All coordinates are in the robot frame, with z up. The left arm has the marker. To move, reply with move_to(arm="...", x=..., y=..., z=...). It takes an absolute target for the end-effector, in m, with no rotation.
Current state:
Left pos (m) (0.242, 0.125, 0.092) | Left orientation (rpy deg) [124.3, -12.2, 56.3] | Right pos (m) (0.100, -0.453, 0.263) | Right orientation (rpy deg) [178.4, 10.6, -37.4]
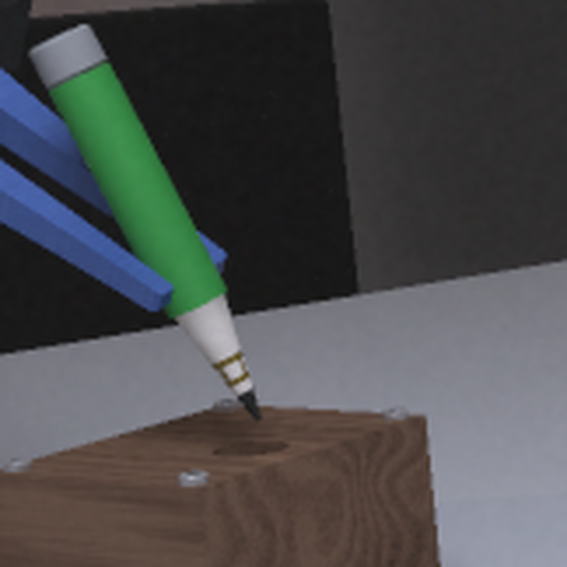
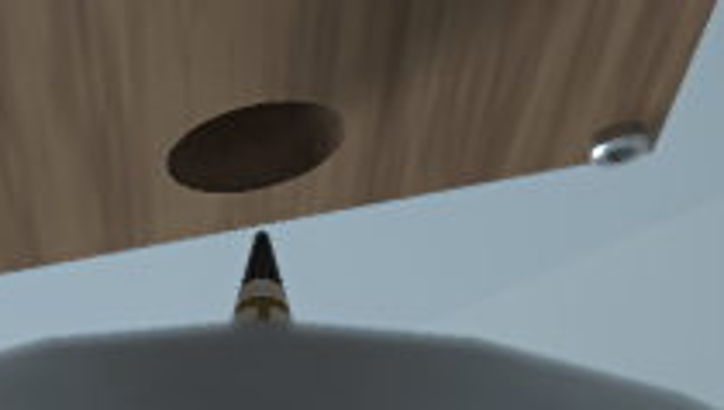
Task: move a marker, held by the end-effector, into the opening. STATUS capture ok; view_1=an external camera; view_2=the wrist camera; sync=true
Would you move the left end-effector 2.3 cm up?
move_to(arm="left", x=0.242, y=0.125, z=0.115)
